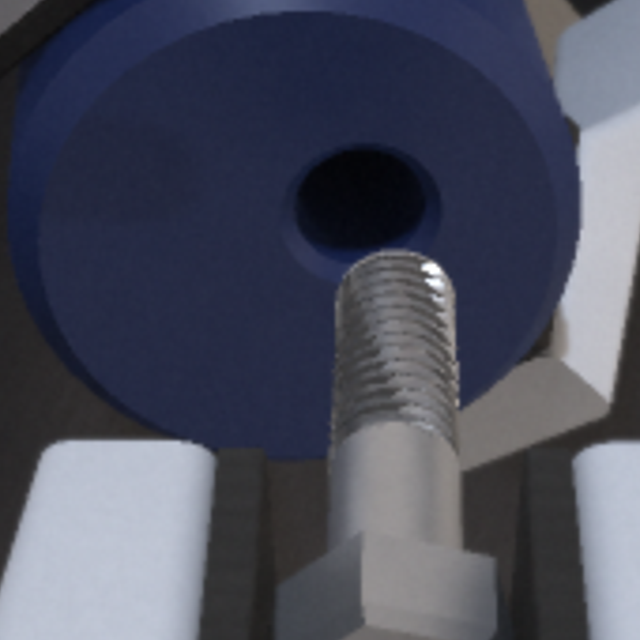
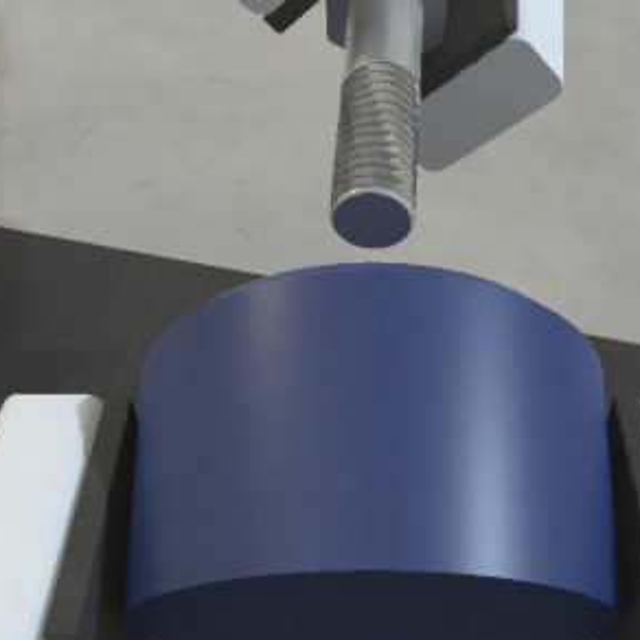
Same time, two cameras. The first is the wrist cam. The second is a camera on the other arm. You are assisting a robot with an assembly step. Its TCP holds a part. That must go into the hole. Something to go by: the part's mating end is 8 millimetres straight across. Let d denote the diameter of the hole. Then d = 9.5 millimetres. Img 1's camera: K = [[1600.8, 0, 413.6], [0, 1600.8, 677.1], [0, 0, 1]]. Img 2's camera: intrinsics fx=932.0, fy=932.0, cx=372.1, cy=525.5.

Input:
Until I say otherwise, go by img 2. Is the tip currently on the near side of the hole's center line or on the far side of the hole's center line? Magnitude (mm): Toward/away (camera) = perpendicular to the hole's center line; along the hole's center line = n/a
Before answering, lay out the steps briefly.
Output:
Img 2: tip at x=371, y=221, hole at x=367, y=348
Img 1: tip at x=395, y=296, hole at x=361, y=216
Let g be the gap along the axis, d the offset away from img 2's camera, and s the offset to the right in img 2
s ≈ 0.4 mm
In img 2 it looks 11.4 mm out along the axis: 0.88 g - 0.48 d = 11.4
In img 1 it looks 1.3 mm across the axis (right is positive): -0.81 d - 0.58 s = 1.3
Solving: g = 11.9 mm, d = -1.9 mm
So: 1.9 mm to the near side

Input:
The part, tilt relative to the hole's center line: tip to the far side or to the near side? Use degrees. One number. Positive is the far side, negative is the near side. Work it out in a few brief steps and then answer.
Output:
Tip at x=371, y=221
20 mm back along its center line: x=382, y=67
If it were straight, that would be at x=372, y=49
The difference has a component of 17.3 px to the far side
At about 7.92 px/mm, that's 17.3 / 7.92 = 2.2 mm
Its back end leans asin(2.2 / 20) = 6° that way, so its tip points to the near side
So: -6
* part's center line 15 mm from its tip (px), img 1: x=395, y=453
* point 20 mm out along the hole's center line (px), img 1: x=392, y=393
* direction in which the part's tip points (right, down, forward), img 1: [-0.01, -0.78, 0.63]
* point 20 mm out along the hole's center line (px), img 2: x=367, y=163
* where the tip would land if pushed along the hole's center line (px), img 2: x=371, y=337
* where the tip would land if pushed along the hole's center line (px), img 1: x=376, y=196

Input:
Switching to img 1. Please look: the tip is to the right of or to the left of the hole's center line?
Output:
right

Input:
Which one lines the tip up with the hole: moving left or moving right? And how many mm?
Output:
1.3 mm left
